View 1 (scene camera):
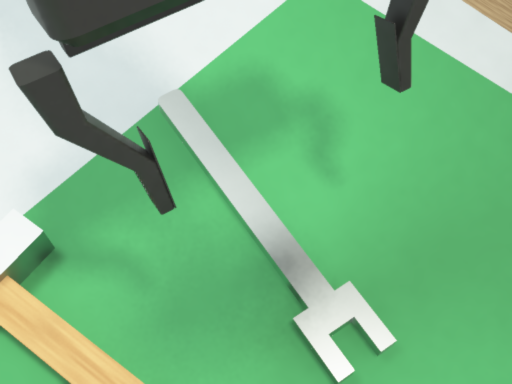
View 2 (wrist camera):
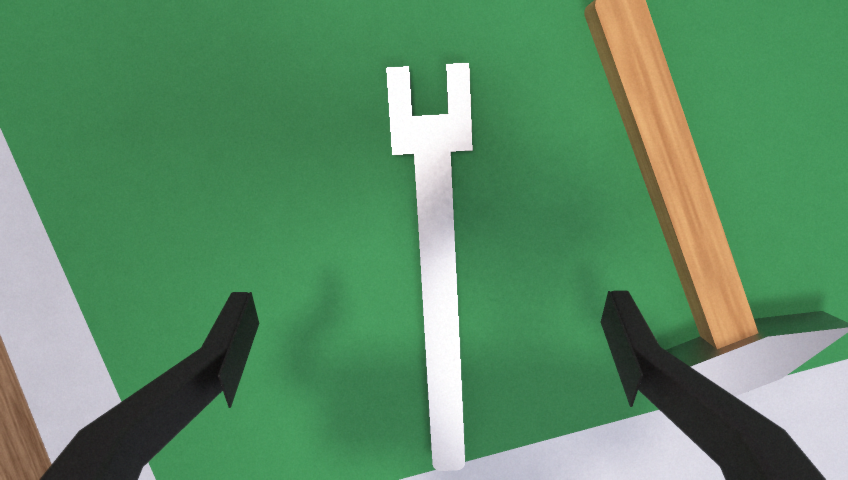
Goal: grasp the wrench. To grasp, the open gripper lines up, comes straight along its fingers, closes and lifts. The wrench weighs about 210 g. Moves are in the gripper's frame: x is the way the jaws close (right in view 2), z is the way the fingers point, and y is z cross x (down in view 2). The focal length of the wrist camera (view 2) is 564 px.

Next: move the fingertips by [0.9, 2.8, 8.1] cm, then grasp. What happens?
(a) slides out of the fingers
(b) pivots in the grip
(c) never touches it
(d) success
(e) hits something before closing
d

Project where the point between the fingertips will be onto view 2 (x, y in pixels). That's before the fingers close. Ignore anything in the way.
[451, 223]

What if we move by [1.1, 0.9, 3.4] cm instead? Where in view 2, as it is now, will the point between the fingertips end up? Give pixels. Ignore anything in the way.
[461, 256]

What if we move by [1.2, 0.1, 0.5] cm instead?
[471, 297]

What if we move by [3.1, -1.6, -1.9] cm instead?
[560, 312]

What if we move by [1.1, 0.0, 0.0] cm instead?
[470, 307]

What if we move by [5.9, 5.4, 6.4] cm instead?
[567, 296]

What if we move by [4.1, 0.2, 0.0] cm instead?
[573, 312]

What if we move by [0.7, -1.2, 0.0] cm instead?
[453, 274]

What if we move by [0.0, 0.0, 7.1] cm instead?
[428, 179]
